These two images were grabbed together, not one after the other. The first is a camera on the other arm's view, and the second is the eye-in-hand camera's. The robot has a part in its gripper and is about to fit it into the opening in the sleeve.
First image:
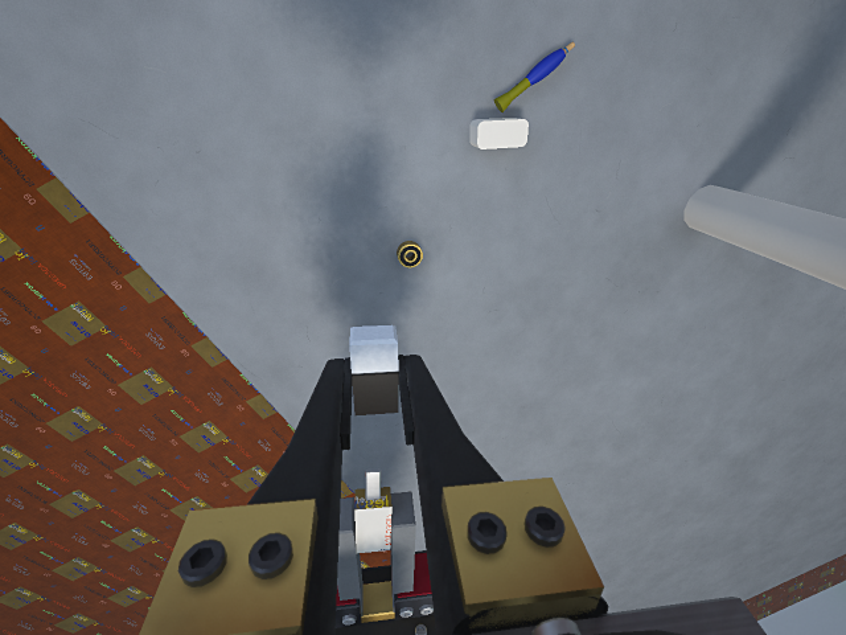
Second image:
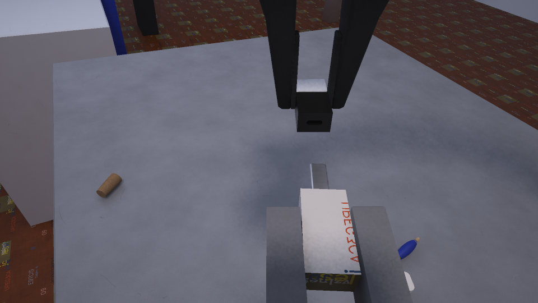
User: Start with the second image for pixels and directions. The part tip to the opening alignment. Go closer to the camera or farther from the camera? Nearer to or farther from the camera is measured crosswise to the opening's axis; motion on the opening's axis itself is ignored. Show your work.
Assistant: The second image: tip at (317, 165), opening at (314, 122)
The first image: tip at (373, 470), opening at (376, 404)
Let g be the gap along the axis, d the offset away from the second image's camera, and s the offset to the right in the second image
s ≈ -1.2 mm
In the second image it looks 12.4 mm out along the axis: 0.61 g + 0.79 d + 0.01 s = 12.4
In the first image it looks 20.1 mm out along the axis: 0.75 g - 0.64 d + 0.14 s = 20.1
Solving: g = 24.4 mm, d = -3.1 mm
=> Farther
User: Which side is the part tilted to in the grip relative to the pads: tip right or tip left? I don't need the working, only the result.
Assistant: Right
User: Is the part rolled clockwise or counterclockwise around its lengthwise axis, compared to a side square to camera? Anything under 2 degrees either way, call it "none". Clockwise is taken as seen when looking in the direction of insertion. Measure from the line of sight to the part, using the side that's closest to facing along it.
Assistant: Clockwise
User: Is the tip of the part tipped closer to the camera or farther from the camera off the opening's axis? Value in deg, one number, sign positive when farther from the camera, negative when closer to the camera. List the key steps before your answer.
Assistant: Tip at (317, 165)
30 mm back along its center line: (327, 258)
If it were straight, that would be at (332, 259)
The difference has a component of 0.9 px closer to the camera
At about 2.28 px/mm, that's 0.9 / 2.28 = 0.4 mm
Its back end leans asin(0.4 / 30) = 1° that way, so its tip points farther from the camera
=> 1
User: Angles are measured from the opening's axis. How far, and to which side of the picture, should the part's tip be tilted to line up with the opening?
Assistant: 2° to the left
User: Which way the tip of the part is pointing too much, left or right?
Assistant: It points too much to the right.
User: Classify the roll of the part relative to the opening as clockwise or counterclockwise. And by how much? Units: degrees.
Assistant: 1 degree clockwise
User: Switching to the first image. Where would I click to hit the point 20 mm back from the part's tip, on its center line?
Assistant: (373, 512)
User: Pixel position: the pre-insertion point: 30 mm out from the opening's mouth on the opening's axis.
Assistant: (379, 475)
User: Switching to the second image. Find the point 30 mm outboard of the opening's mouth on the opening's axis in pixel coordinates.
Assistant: (325, 186)
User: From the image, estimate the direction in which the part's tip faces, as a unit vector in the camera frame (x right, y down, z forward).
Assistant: [0.04, -0.67, 0.74]
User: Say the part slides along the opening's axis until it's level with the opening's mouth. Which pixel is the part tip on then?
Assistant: (309, 116)
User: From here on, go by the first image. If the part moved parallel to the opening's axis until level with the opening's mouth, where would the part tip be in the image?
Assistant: (370, 411)
